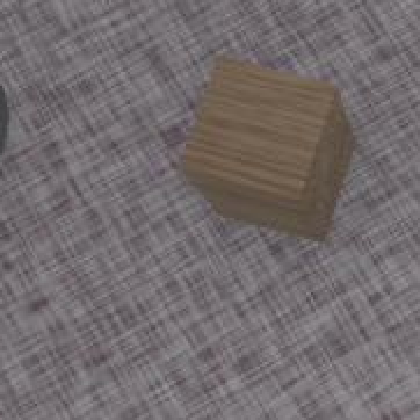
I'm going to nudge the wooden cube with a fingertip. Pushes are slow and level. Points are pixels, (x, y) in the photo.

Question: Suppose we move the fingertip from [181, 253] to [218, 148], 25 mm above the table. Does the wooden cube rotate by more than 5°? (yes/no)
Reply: yes
